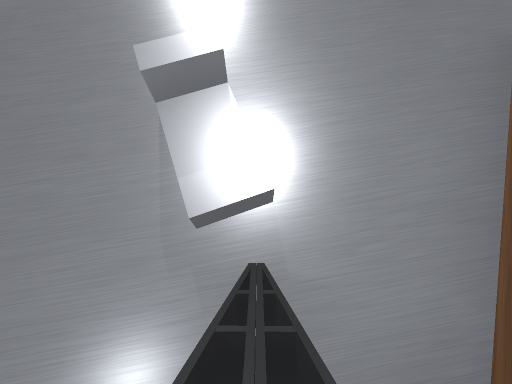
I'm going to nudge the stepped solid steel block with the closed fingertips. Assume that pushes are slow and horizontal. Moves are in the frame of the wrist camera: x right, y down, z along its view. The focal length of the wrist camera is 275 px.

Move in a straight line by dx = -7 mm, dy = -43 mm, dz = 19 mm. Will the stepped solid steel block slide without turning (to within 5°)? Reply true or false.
false
